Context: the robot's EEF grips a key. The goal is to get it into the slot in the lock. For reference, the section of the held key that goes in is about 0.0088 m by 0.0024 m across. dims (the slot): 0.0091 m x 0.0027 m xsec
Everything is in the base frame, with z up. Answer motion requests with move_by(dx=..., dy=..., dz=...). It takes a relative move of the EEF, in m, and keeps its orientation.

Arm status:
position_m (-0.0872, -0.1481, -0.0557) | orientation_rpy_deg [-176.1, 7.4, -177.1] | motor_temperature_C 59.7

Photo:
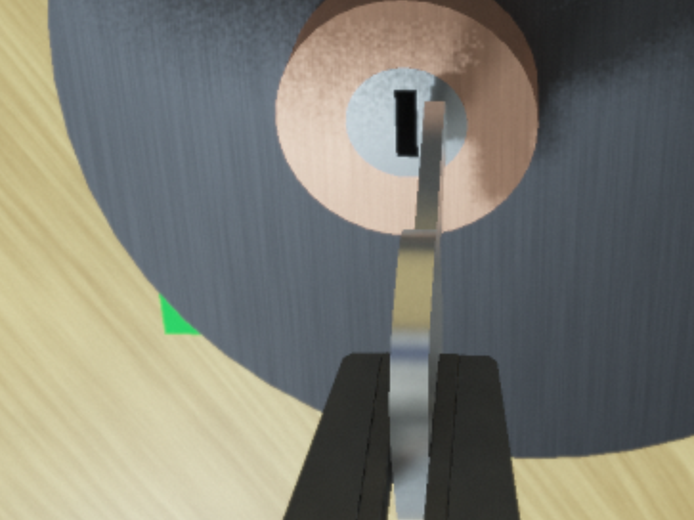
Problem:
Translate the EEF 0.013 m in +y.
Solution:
move_by(dx=0.0000, dy=0.0130, dz=0.0000)

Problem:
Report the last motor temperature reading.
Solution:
59.7 C
